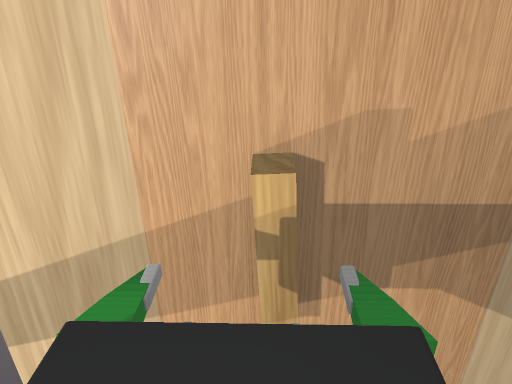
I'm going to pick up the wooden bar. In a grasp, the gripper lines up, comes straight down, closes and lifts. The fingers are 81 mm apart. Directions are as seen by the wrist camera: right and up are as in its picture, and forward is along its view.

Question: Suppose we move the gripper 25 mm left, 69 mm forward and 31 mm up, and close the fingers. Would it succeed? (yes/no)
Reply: no
